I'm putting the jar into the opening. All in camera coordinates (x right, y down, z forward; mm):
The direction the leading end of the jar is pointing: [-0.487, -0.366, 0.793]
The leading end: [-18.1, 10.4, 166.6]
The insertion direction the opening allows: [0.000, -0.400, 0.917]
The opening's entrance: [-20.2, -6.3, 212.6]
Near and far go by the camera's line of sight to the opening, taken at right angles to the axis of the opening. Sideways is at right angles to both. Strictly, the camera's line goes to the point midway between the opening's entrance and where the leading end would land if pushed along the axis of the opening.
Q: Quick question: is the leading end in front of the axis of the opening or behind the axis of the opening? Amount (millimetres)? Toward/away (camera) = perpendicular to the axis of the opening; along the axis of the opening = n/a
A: 3.5 mm in front
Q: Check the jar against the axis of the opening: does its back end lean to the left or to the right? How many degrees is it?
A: 29° right
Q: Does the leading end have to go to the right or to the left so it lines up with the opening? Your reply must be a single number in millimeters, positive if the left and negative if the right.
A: 1.3
